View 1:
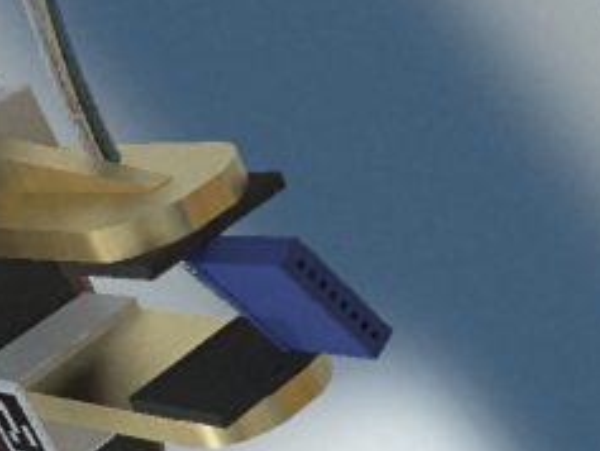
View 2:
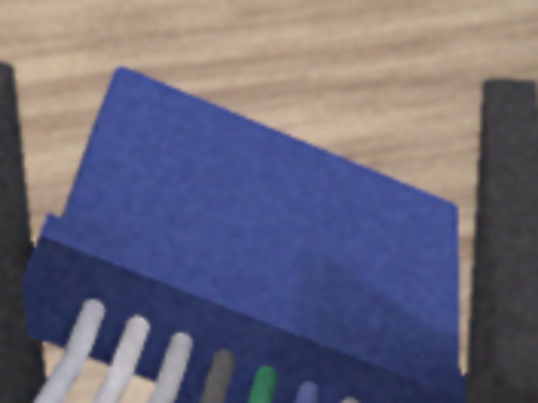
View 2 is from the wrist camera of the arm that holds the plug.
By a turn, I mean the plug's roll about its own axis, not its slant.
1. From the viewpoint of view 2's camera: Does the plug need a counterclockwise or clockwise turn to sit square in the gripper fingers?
Counterclockwise
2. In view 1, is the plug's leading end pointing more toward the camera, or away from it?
Toward
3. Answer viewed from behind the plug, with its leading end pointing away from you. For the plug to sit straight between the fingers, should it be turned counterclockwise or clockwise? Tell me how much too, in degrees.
Counterclockwise, 23 deg
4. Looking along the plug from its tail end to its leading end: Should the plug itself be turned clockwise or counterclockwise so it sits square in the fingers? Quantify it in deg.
Counterclockwise, 23 deg
